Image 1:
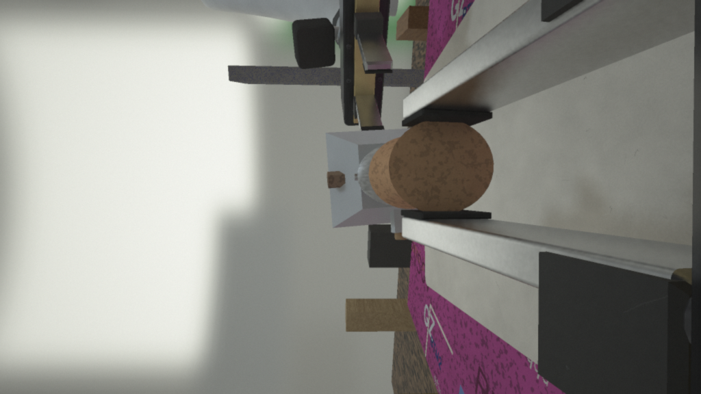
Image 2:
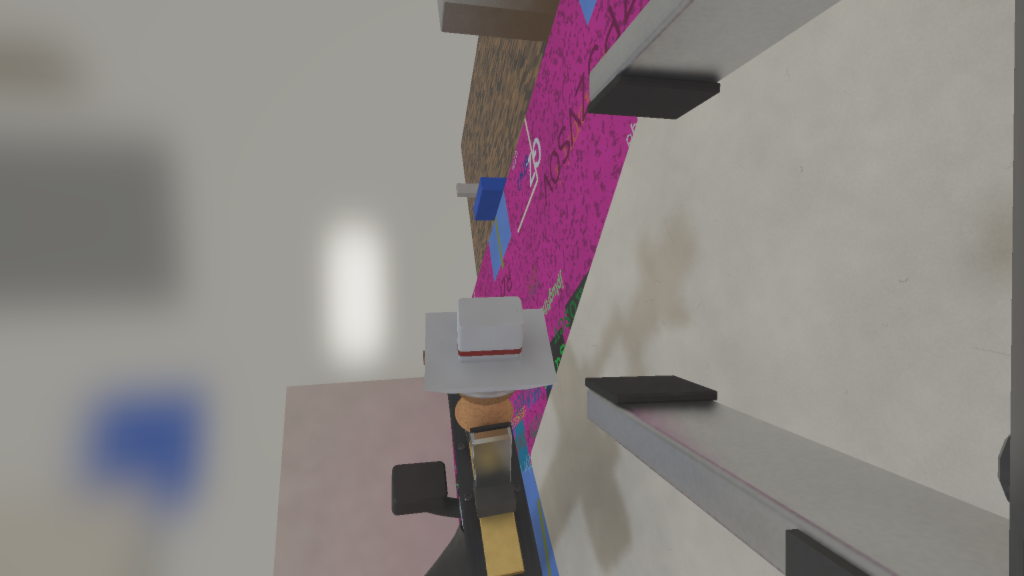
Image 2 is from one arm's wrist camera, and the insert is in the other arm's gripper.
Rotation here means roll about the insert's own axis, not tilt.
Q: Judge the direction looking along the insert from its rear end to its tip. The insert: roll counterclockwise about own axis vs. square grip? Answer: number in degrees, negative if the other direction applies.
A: 5
